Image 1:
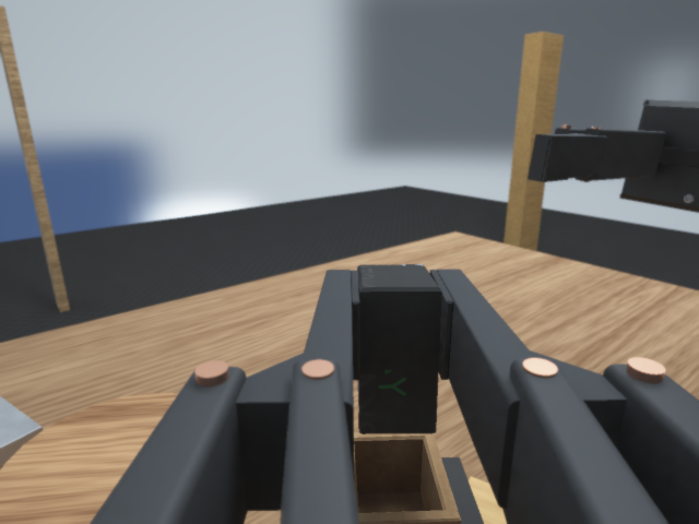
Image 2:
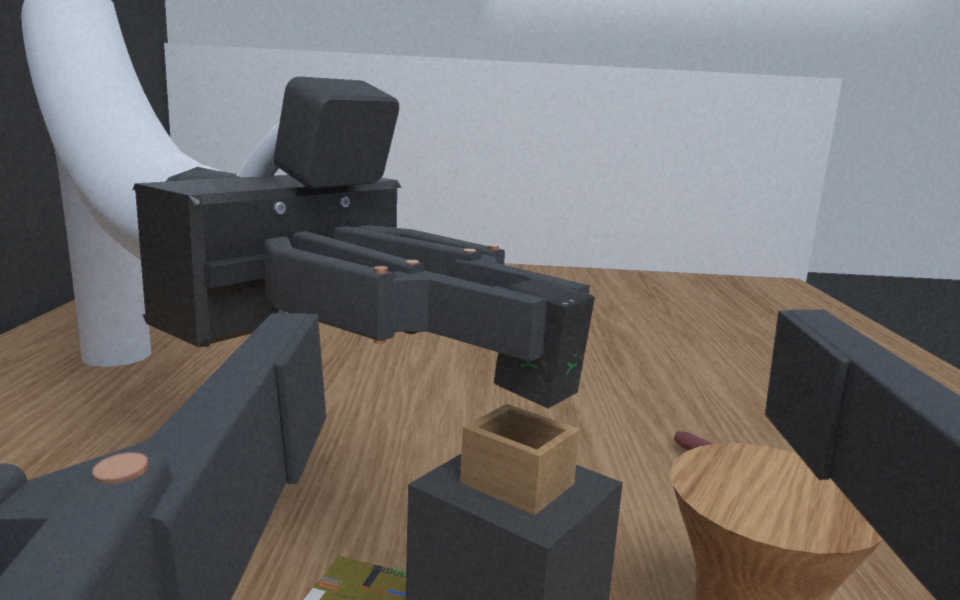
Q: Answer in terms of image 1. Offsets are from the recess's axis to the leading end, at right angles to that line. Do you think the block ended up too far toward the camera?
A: No
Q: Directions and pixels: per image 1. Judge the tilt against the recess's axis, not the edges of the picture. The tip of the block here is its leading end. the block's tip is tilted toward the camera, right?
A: yes
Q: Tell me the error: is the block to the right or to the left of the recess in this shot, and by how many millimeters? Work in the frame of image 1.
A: To the left, 1 millimeter
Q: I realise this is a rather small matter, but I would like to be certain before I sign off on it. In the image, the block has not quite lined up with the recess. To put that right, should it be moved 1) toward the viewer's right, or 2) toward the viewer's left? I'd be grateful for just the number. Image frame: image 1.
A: 1
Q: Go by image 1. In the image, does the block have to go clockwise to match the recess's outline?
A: No.
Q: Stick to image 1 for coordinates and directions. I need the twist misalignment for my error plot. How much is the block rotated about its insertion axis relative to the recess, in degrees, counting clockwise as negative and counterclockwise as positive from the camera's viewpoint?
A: -2°
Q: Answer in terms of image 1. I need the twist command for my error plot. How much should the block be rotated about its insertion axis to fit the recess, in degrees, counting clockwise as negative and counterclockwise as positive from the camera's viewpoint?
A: 2°
